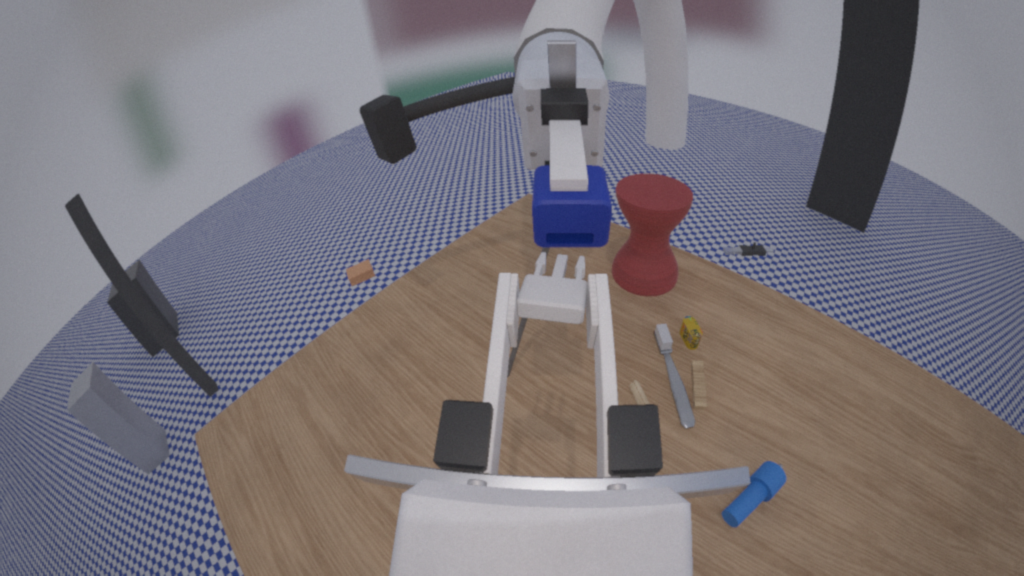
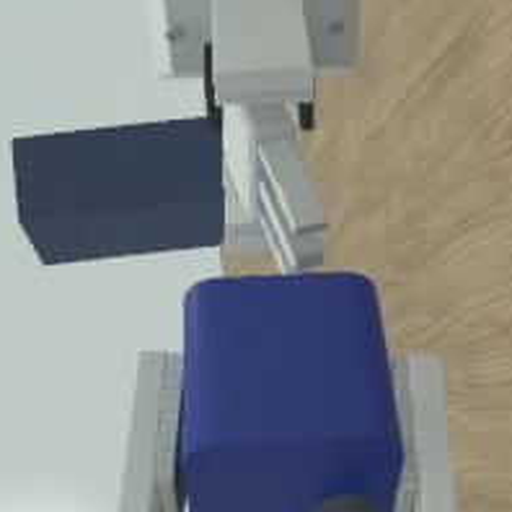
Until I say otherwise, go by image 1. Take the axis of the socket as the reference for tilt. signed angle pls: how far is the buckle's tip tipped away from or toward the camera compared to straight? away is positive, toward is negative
+15°
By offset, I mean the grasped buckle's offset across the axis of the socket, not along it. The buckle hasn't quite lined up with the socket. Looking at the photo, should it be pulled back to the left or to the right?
It should be pulled back to the right.
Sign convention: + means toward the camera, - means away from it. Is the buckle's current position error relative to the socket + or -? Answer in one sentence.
The error is +.
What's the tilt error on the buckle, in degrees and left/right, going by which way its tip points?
8° right
